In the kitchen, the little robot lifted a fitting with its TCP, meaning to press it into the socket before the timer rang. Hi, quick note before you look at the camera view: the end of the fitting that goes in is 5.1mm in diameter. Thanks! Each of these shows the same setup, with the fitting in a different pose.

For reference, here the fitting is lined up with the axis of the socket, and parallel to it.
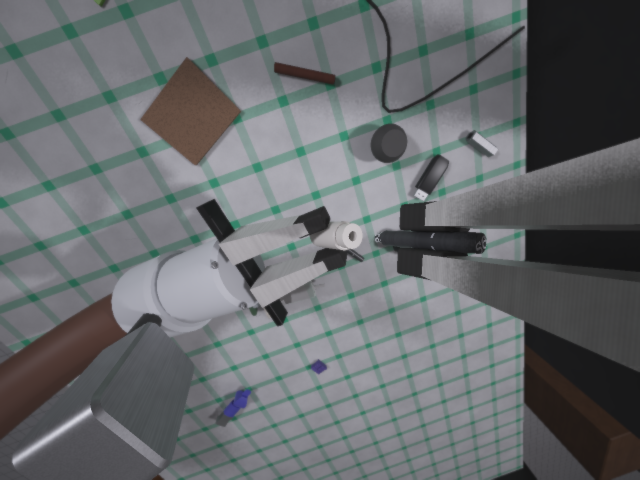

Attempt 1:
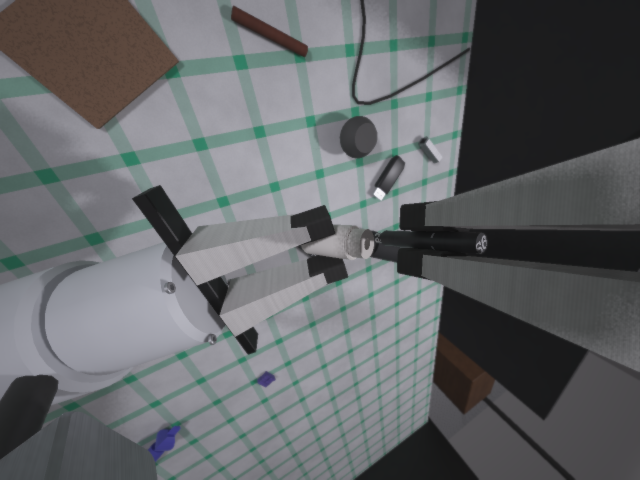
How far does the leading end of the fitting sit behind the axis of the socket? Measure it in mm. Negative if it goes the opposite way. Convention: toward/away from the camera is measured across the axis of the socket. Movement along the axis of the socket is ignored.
7
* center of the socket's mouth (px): (367, 244)
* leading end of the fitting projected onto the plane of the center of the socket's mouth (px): (374, 237)
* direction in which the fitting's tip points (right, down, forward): [-0.53, -0.06, 0.85]

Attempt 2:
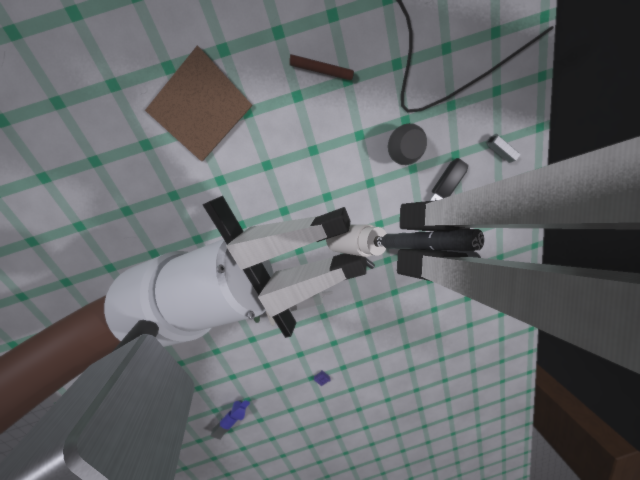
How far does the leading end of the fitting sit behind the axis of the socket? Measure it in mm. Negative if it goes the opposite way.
0
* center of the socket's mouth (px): (377, 241)
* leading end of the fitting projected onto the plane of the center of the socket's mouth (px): (377, 241)
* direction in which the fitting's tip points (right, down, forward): [-0.46, 0.01, 0.89]

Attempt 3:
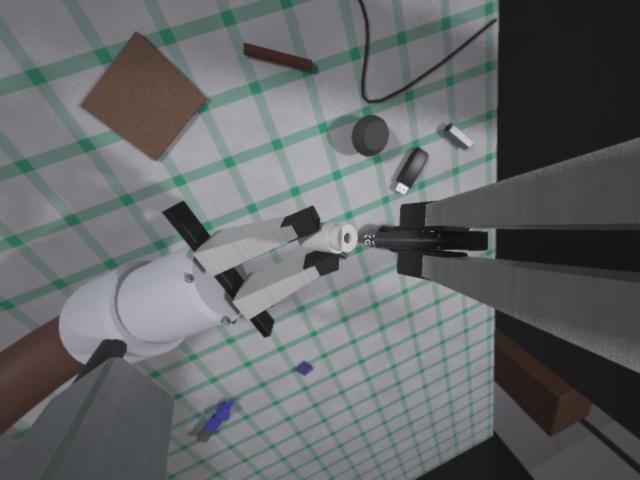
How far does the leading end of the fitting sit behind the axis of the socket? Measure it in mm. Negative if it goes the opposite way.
-2
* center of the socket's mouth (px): (347, 238)
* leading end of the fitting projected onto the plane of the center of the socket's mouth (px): (345, 238)
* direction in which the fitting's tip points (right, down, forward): [-0.84, -0.02, 0.55]

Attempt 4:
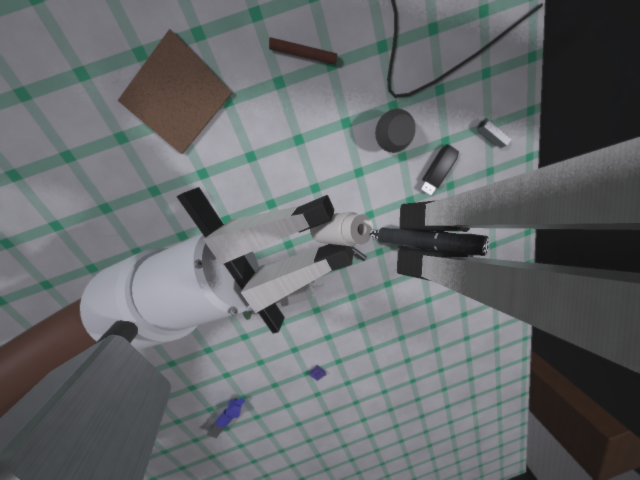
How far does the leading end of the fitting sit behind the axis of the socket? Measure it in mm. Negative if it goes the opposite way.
5
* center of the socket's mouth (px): (362, 229)
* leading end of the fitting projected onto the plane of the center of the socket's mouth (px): (370, 234)
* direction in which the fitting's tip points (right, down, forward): [-0.66, -0.11, 0.74]

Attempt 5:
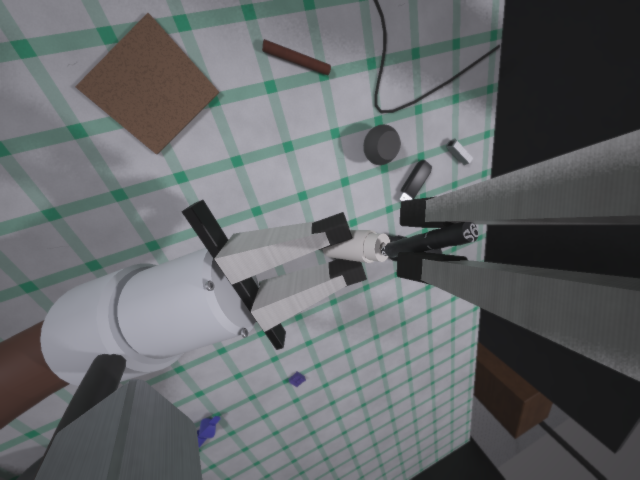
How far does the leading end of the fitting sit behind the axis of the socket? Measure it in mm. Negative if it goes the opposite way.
0
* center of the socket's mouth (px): (382, 247)
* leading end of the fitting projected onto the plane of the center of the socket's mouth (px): (383, 251)
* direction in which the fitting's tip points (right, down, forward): [-0.34, 0.17, 0.93]

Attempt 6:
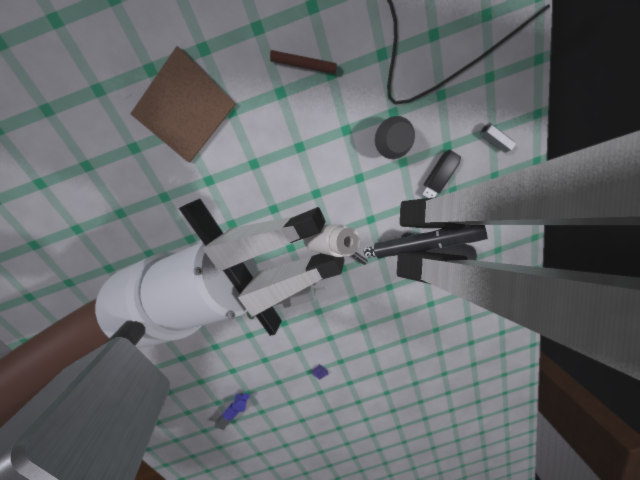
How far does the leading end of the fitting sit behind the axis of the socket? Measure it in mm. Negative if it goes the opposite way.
3
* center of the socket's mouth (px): (348, 241)
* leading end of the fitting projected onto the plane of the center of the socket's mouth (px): (351, 250)
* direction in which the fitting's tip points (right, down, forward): [-0.84, 0.20, 0.50]

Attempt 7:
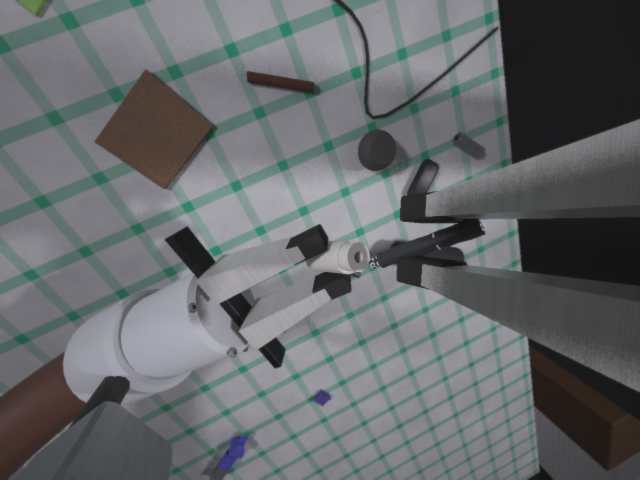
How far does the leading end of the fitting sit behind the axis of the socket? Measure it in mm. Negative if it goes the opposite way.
5
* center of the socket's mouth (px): (358, 257)
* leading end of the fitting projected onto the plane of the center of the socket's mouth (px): (366, 263)
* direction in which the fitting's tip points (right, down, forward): [-0.70, 0.34, 0.62]
